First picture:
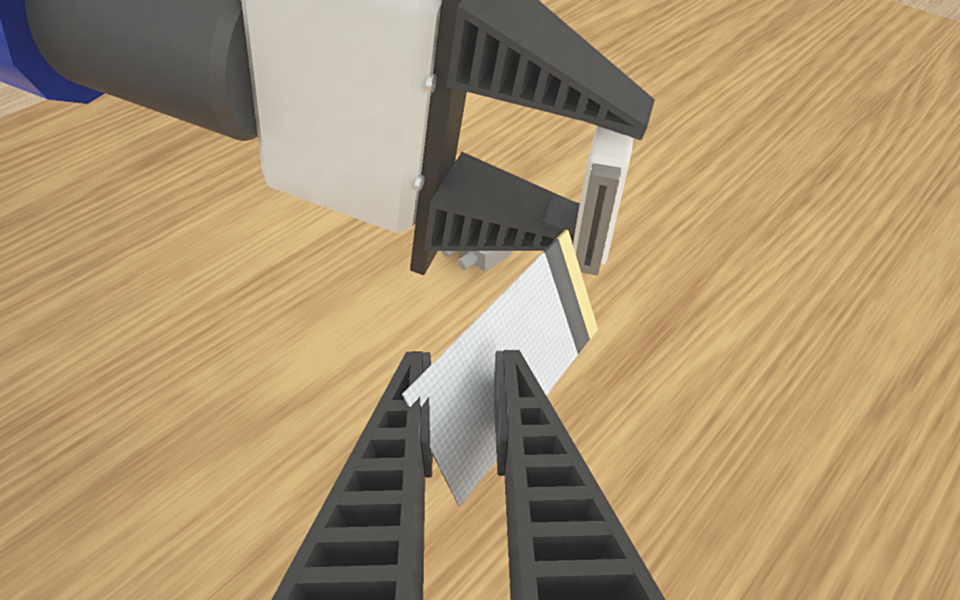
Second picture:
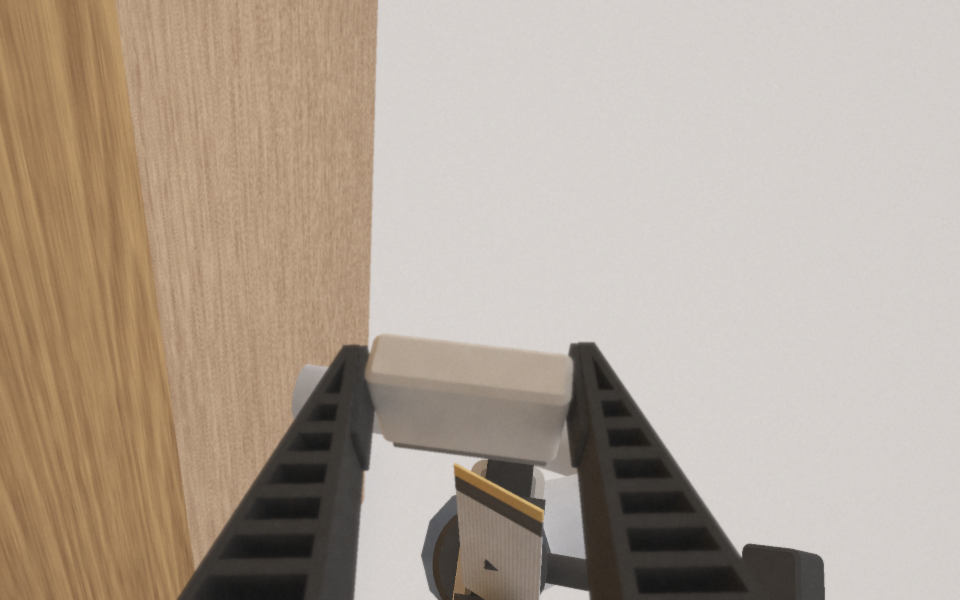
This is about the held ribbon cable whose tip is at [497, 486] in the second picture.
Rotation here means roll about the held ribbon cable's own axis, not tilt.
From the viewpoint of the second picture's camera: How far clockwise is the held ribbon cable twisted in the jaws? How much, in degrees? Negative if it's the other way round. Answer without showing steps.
23.8

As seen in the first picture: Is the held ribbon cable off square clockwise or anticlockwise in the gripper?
anticlockwise

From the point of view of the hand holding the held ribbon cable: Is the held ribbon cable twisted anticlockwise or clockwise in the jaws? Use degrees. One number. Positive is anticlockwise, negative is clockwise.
23.8
